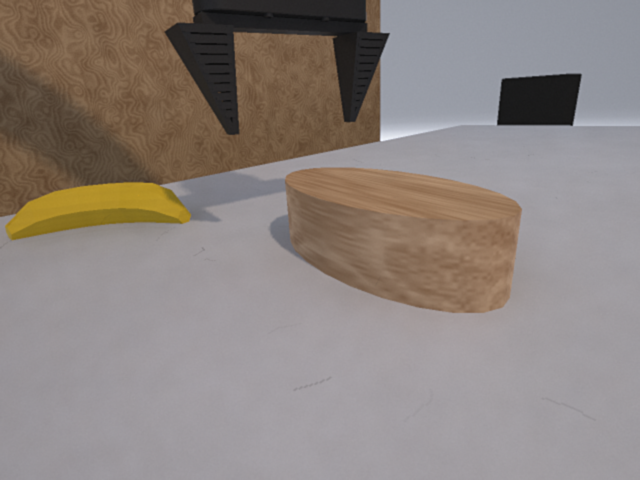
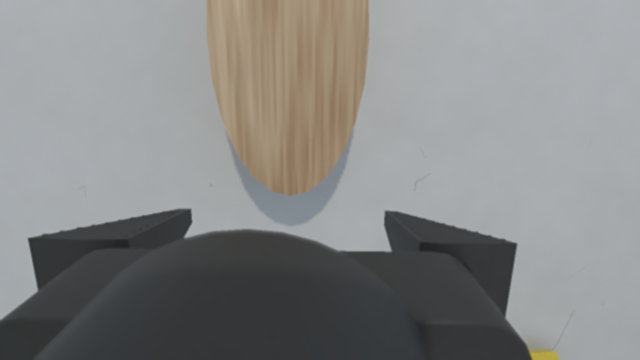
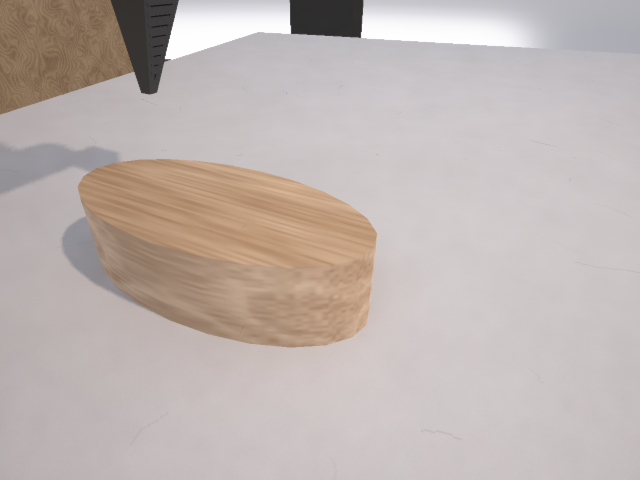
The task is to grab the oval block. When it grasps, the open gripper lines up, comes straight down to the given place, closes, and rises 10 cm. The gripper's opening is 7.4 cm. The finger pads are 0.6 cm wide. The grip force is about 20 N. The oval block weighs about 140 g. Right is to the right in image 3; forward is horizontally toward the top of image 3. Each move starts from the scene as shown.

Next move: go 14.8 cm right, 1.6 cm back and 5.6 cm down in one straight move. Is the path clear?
No.

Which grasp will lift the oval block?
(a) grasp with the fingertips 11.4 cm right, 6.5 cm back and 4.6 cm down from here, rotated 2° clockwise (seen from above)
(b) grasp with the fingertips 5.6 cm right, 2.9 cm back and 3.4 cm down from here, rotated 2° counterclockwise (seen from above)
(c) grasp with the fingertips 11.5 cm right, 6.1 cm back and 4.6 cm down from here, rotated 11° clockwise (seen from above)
(b)

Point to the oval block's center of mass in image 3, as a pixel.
[219, 239]

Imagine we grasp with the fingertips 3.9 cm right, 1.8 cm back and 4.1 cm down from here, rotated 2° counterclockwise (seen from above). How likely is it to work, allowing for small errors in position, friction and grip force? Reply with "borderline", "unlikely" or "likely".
likely

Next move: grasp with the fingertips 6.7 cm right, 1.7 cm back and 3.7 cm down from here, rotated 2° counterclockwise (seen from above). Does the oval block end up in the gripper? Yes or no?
No

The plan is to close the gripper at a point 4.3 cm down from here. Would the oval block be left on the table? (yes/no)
yes

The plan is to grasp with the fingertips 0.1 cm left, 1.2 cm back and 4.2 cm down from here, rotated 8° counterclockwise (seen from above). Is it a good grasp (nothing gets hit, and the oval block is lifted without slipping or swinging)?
No.

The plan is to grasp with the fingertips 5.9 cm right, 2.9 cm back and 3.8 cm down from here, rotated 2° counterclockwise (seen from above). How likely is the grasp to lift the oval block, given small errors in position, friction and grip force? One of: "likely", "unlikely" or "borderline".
likely

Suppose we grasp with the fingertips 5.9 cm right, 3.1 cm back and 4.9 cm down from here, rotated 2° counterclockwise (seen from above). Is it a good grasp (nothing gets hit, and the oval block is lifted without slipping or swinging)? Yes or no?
Yes

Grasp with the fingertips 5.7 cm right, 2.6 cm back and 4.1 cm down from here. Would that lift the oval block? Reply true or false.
true
